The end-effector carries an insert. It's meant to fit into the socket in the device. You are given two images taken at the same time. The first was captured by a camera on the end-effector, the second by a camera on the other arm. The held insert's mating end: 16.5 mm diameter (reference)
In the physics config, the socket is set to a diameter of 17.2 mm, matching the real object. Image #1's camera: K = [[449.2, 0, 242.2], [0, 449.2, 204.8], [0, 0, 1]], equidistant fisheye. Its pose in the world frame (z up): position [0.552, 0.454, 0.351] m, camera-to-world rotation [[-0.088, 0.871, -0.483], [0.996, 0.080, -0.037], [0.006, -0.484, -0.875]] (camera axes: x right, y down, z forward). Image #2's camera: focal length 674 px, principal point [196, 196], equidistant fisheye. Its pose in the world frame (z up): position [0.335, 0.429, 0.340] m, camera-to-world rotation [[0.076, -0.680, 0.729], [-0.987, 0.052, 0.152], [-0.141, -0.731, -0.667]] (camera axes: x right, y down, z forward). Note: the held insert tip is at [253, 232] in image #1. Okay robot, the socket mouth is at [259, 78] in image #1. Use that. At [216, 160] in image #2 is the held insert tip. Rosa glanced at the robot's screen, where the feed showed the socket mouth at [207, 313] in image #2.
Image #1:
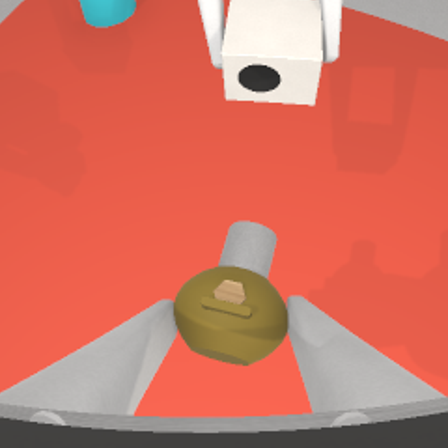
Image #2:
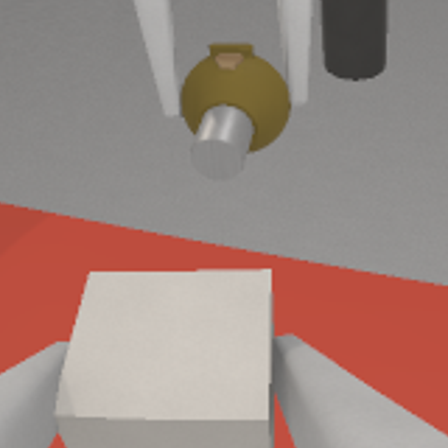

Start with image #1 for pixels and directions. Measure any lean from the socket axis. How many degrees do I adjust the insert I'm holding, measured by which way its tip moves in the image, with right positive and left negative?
-9°
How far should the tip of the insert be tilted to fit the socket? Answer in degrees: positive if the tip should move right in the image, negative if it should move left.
-9°
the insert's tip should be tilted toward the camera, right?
yes
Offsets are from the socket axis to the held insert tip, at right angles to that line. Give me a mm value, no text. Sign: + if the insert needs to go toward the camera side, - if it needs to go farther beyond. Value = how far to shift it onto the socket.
3.9
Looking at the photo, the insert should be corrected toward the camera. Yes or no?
Yes
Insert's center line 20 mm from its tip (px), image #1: [238, 287]
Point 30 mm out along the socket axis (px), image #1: [253, 141]
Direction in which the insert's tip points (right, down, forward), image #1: [0.25, -0.85, 0.46]
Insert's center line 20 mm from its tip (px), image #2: [229, 120]
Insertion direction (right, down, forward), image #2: [-0.09, 0.62, -0.78]
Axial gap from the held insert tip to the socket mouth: 63.4 mm
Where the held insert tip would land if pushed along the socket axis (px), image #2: [197, 325]
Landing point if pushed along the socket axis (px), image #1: [265, 85]
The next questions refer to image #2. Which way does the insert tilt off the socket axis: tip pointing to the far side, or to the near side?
Far side
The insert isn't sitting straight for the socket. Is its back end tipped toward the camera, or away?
Toward
